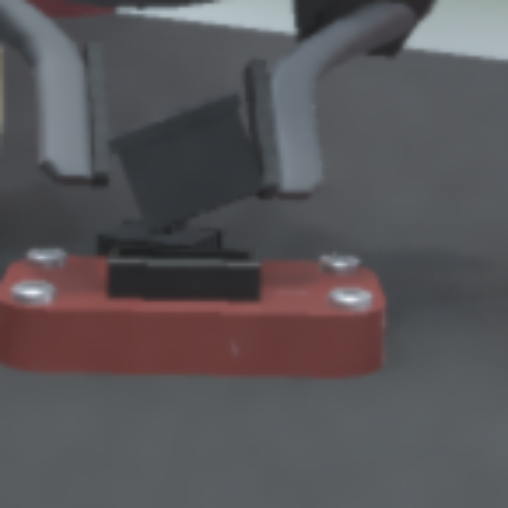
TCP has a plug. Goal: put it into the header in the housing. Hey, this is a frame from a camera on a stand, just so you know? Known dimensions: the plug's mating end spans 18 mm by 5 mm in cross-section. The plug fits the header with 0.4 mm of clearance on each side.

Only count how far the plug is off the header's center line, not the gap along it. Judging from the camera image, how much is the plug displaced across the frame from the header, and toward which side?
3.0 mm toward the right
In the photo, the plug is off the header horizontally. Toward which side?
The right side
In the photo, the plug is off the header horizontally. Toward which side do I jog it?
The left side
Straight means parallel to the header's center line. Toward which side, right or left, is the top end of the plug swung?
left
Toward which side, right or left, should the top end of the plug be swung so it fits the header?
right
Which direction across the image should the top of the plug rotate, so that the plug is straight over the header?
Right
